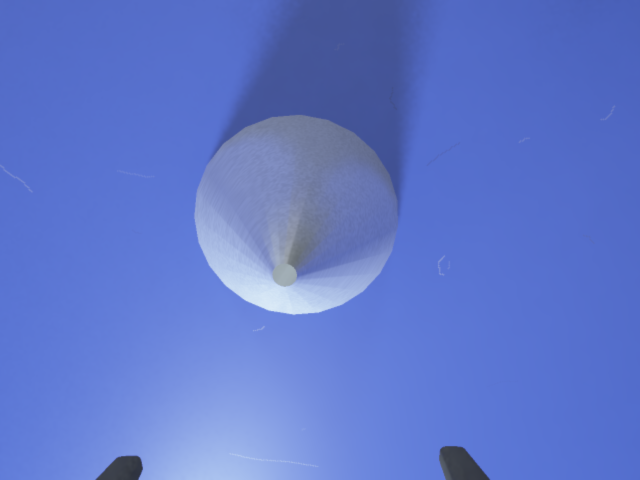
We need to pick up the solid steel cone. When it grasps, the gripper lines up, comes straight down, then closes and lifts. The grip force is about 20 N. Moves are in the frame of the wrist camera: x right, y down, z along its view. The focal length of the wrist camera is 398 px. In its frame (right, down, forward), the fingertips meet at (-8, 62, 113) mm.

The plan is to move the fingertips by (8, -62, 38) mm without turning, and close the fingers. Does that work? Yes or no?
No
